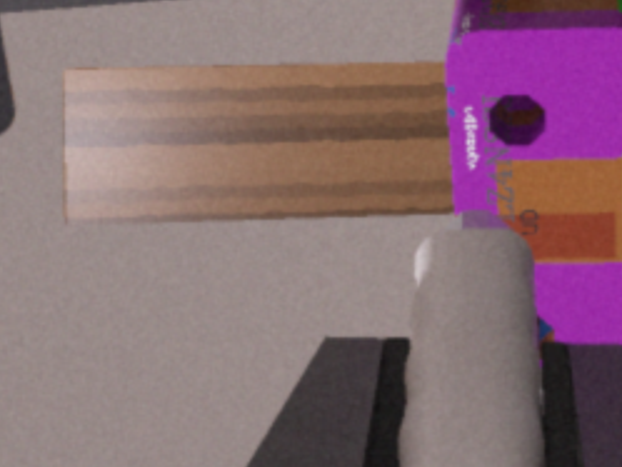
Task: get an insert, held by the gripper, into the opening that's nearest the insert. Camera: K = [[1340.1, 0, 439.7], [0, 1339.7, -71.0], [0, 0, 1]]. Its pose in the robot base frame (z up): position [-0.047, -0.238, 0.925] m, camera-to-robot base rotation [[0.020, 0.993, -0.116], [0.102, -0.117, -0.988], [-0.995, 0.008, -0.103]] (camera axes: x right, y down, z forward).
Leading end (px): [477, 236]
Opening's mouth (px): [517, 120]
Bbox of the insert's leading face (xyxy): [445, 208, 509, 264]
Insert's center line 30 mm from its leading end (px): [474, 418]
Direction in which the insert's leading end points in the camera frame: [0.03, -0.32, 0.95]
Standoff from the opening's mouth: 28 mm
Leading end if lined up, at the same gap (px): [513, 237]
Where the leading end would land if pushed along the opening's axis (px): [487, 119]

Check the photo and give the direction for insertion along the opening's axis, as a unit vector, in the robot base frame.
[-0.43, -0.89, -0.17]

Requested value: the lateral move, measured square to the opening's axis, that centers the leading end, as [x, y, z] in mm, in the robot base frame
[0.1, 0.7, -3.8]

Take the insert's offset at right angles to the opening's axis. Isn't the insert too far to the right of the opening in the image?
No

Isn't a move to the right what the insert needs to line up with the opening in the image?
Yes

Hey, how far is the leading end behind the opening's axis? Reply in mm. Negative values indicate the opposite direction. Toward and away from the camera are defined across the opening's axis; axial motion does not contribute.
0

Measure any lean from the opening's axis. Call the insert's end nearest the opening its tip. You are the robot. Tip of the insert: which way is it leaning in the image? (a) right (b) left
b

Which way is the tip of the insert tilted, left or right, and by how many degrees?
Left, 2.1 degrees

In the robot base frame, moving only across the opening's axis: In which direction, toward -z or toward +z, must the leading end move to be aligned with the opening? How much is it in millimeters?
-z, 4 mm

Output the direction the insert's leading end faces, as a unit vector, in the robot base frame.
[-0.42, -0.90, -0.14]
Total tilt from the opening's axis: 2.1 degrees
